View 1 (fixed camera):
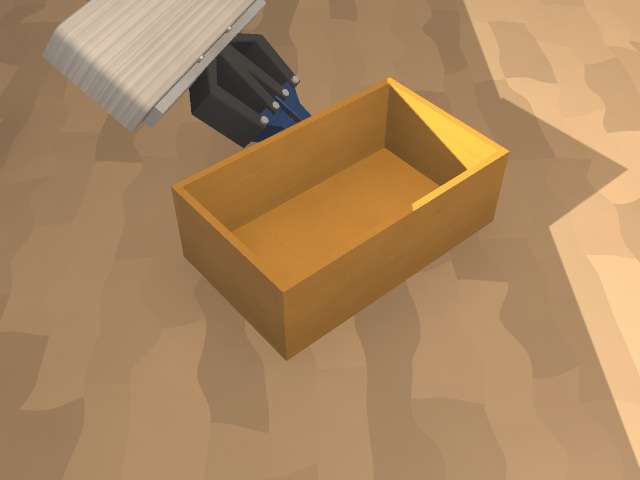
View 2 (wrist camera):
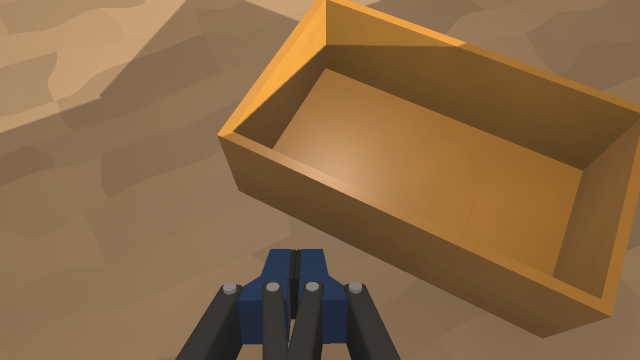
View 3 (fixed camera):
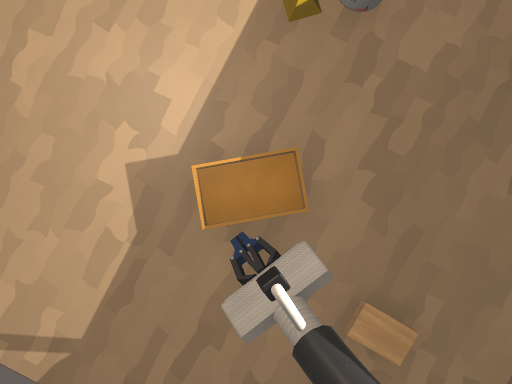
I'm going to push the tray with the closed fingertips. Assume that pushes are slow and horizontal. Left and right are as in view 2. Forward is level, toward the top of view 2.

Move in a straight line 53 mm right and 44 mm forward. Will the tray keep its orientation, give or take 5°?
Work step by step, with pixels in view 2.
The push goes from (297, 269) to (415, 175).
In view 2, it goes mostly right.
The center of mass is at (423, 161). Projected to the push's height, it's at (420, 169).
The push's line passes through the center of mass.
Pushing right, through the center of mass, slides it with almost no turn.
Answer: Yes.

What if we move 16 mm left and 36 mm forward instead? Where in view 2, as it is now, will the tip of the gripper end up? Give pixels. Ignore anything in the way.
(264, 190)

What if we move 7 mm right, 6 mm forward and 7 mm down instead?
(314, 260)

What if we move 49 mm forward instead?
(299, 166)

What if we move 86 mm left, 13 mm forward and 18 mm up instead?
(79, 225)

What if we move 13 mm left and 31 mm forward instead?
(270, 202)
